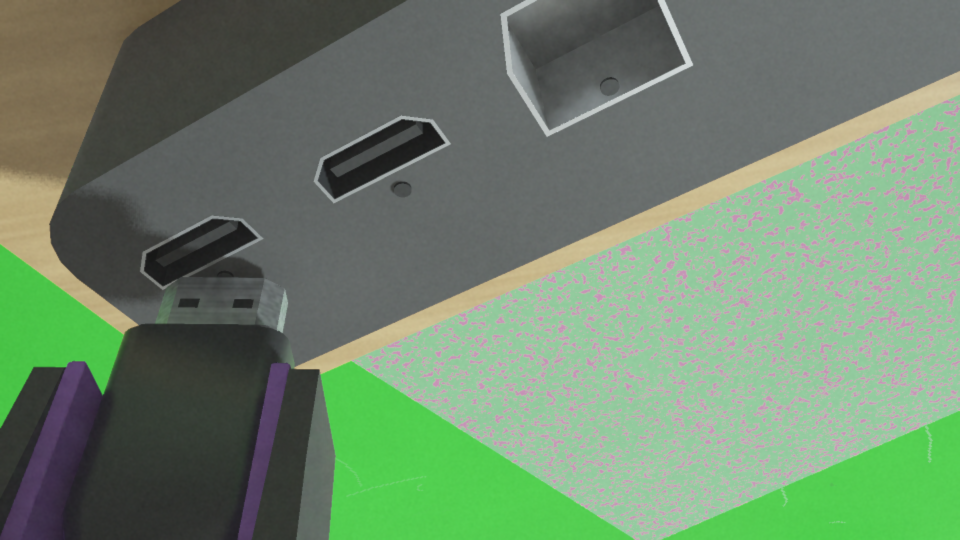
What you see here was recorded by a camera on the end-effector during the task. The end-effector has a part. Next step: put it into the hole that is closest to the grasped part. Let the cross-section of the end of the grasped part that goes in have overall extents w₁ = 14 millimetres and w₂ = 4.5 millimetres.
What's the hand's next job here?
Tilt the part's tail end 3° right and 3° toward the camera, pivoting on its tip. Roll it 30° counterclockwise, as seen from its tail end. Move the part 4.4 mm left and 3.3 mm toward the camera. Then push it straight in.
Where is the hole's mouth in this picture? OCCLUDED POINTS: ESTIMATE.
(194, 249)
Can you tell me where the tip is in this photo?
(226, 288)
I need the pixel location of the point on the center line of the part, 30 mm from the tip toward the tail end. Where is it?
(168, 520)
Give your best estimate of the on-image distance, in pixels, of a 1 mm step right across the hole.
9.0
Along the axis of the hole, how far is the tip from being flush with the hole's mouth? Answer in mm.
2.2 mm
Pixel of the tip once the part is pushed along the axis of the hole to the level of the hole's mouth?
(229, 275)
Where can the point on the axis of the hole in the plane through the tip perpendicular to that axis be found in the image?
(191, 262)
